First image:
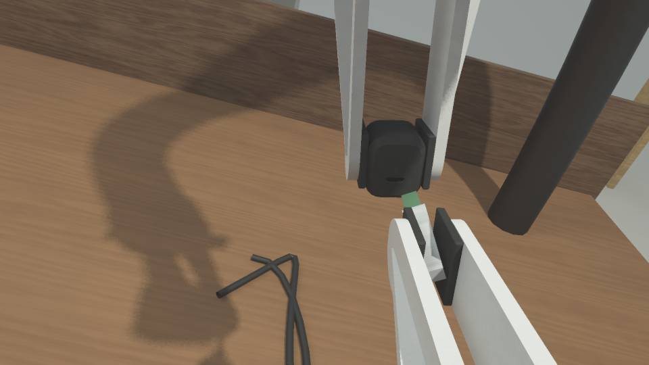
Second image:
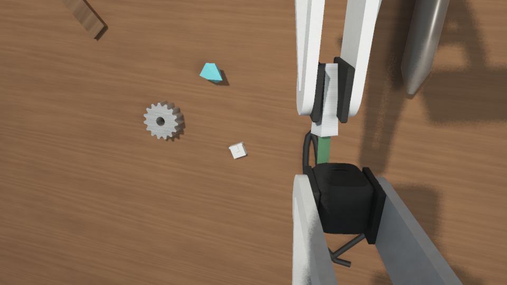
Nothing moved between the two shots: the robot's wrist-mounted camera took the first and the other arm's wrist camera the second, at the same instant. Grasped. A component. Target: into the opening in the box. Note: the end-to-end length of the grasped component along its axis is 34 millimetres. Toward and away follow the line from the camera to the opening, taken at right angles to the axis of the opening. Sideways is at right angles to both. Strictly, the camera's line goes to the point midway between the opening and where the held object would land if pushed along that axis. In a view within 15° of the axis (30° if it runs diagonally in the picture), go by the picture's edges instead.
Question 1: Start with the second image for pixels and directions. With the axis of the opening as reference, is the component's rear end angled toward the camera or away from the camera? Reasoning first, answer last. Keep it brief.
If it were straight, the component would be seen about 66° from end-on
It's seen about 72° from end-on
Its rear end leans 72 - 66 = 6° away from the camera, so its leading end points toward the camera
Answer: Away
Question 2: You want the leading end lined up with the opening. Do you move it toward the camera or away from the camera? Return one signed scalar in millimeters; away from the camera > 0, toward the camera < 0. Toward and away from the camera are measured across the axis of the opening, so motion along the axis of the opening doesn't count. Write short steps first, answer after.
The second image: leading end at (322, 162), opening at (339, 169)
The first image: leading end at (408, 193), opening at (395, 180)
Let g be the gap along the axis, d the offset away from the second image's camera, and s the offset to the right in the second image
s ≈ -5.8 mm
In the second image it looks 1.5 mm out along the axis: 0.91 g + 0.42 d + 0.01 s = 1.5
In the first image it looks 2.6 mm across the axis (right is positive): -0.6 d - 0.8 s = 2.6
Solving: g = 0.1 mm, d = 3.4 mm
Answer: -3.4
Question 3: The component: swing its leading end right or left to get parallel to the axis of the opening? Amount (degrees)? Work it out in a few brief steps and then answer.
Leading end at (322, 162)
30 mm back along its center line: (327, 75)
If it were straight, that would be at (332, 76)
The difference has a component of 5.1 px left
At about 3.17 px/mm, that's 5.1 / 3.17 = 1.6 mm
Its rear end leans asin(1.6 / 30) = 3° that way, so its leading end points right
Answer: 3 degrees left
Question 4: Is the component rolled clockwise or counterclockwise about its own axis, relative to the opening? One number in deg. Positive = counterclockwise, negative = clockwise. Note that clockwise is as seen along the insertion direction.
22
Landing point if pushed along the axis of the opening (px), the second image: (322, 163)
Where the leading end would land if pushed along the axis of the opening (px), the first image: (408, 193)
